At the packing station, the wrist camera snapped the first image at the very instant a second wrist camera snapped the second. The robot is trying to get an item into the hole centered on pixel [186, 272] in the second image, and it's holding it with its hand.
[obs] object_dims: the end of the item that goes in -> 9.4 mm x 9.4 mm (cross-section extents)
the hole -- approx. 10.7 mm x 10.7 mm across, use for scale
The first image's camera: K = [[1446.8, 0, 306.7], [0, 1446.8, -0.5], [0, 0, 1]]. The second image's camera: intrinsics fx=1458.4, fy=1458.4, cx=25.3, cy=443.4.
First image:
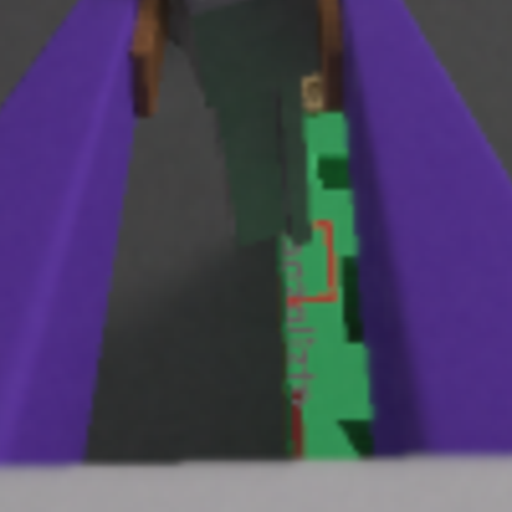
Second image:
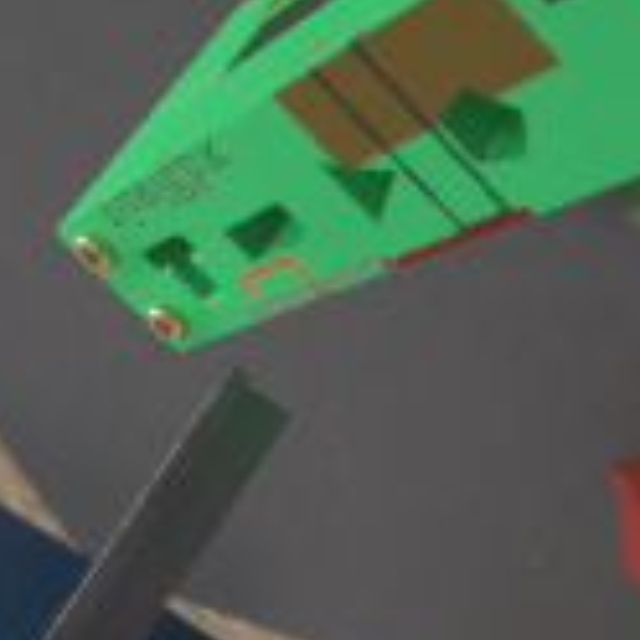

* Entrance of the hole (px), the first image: [354, 170]
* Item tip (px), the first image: [267, 224]
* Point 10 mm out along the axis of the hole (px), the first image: [358, 140]
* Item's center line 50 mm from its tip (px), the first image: [242, 14]
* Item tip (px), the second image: [256, 397]
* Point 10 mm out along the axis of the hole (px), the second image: [146, 325]
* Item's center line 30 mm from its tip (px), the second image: [125, 592]
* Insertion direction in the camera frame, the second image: [0.57, -0.74, 0.35]
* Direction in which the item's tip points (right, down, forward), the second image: [0.56, -0.78, 0.28]
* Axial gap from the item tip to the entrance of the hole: 13.8 mm
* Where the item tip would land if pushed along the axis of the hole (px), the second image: [312, 318]
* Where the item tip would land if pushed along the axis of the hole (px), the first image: [267, 261]

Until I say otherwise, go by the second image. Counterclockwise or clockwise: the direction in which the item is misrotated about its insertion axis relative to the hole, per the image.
counterclockwise

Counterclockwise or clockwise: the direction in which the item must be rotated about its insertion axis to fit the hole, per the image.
clockwise

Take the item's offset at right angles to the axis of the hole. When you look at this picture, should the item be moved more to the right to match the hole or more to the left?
left

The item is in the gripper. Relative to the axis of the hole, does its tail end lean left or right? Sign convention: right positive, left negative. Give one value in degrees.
+1.6

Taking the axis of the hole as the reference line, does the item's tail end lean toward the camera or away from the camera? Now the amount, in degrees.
Away, 4.4°

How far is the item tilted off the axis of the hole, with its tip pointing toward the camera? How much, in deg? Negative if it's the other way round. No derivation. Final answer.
+4.4

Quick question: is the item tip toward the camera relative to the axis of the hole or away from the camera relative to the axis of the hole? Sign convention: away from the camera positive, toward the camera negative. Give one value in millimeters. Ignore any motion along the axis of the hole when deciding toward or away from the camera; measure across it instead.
-9.1

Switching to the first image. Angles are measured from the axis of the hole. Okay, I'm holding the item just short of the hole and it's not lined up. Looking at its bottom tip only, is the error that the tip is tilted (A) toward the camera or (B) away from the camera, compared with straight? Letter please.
A

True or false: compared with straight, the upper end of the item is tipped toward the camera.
False
